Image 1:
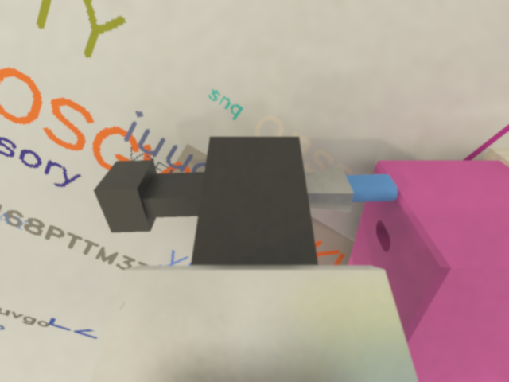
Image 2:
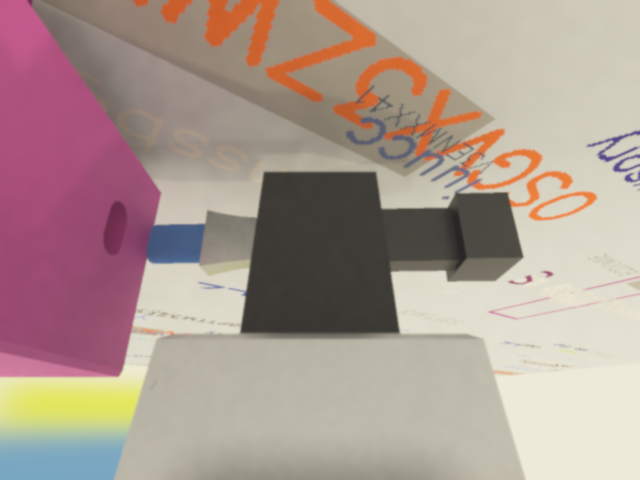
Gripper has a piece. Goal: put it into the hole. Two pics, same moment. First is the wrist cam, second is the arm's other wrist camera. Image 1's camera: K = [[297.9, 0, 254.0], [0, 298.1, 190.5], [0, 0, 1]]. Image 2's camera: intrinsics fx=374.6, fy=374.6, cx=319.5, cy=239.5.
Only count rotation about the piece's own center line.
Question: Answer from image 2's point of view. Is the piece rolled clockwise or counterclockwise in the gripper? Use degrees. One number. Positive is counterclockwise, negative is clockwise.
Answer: 15.1
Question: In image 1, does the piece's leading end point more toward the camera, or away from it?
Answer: away
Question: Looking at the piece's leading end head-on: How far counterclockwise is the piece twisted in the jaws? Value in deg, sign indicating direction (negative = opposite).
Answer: -15.1
